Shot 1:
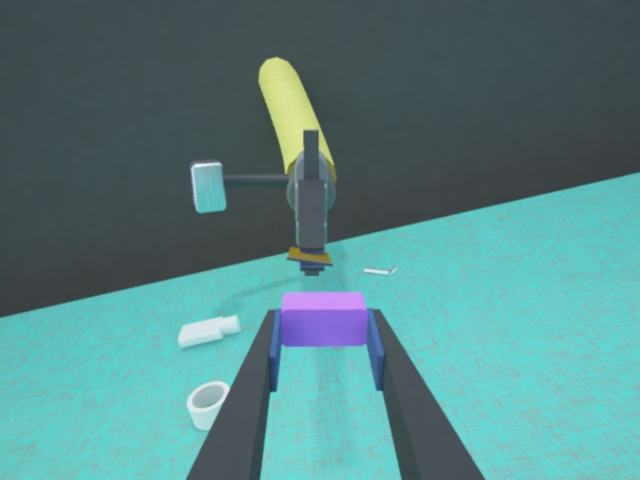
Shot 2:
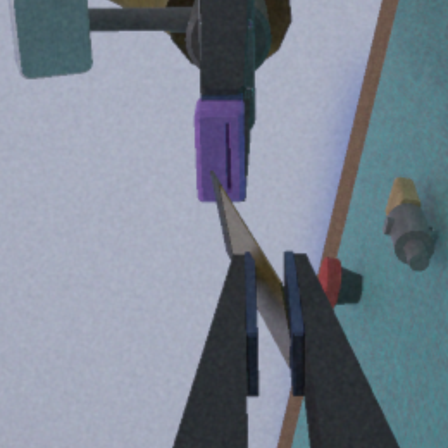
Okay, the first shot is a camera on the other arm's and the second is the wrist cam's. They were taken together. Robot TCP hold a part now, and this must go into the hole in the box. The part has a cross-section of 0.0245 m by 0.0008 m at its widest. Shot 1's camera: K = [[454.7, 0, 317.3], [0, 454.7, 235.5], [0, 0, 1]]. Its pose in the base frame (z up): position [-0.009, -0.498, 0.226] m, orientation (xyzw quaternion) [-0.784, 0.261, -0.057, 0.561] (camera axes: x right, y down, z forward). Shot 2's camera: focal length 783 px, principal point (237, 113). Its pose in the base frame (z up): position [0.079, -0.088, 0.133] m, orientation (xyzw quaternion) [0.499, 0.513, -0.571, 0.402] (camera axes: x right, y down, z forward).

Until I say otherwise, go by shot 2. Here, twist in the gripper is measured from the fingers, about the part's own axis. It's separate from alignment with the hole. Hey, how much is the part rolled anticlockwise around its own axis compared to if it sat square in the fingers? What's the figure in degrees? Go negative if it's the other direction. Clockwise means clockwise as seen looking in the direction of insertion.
+9
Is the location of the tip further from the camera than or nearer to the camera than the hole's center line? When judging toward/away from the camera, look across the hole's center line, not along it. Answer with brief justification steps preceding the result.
Shot 2: tip at (219, 211), hole at (228, 159)
Shot 1: tip at (309, 262), hole at (323, 314)
Let g be the gap along the axis, d the offset away from shot 2's camera, and s the offset to the right in shot 2
s ≈ -2.0 mm
In shot 2 it looks 14.1 mm out along the axis: 0.38 g + 0.93 d + 0.01 s = 14.1
In shot 1 it looks 26.8 mm out along the axis: 0.49 g + 0.01 d - 0.87 s = 26.8
Solving: g = 51.3 mm, d = -5.8 mm
Final answer: Nearer
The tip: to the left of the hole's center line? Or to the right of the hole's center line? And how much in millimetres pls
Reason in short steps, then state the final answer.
Tip at (219, 211), hole at (228, 159)
Gap along the axis ≈ 51.0 mm
Pushed straight in, it lands at (223, 143)
Its miss has a component of 6.2 px to the left
Scale that way ≈ 3.04 px/mm
Offset = 6.2 / 3.04 = 2.0 mm
Final answer: Left, 2.0 mm
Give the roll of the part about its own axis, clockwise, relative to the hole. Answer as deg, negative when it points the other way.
-9
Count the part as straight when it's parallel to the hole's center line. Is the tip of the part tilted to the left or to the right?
The tip is tilted to the left.
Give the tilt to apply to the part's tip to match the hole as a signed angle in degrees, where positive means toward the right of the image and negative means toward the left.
+15°
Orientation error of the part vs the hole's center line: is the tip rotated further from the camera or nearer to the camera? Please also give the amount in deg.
Further, 1 degree
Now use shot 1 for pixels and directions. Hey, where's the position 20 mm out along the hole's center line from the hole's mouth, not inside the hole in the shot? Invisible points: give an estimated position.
(321, 292)
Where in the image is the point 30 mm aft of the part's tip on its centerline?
(309, 255)
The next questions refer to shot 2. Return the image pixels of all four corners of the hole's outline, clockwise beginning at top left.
(225, 123), (229, 123), (231, 193), (227, 193)
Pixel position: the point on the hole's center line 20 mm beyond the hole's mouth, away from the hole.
(227, 183)
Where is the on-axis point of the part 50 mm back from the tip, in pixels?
(276, 311)
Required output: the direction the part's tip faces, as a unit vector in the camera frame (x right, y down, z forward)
[-0.26, -0.30, 0.92]
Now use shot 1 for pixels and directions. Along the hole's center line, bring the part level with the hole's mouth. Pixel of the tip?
(309, 310)
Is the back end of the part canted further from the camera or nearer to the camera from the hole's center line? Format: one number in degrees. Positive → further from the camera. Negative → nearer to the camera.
+15
